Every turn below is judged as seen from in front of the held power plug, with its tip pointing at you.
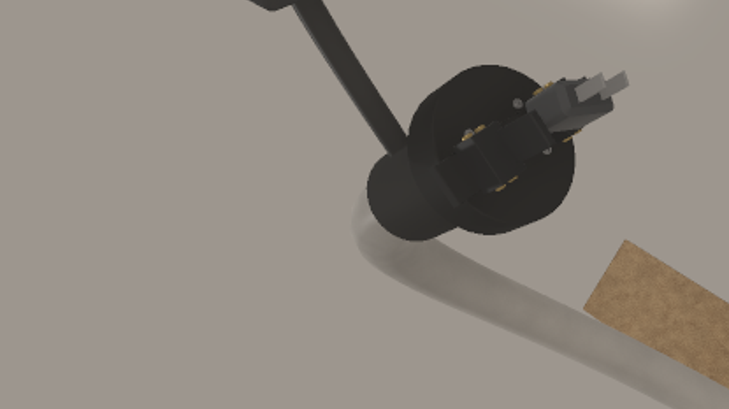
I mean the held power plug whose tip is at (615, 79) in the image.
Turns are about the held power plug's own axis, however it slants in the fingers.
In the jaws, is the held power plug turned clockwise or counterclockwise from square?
Clockwise
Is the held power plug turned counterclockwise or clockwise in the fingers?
Clockwise
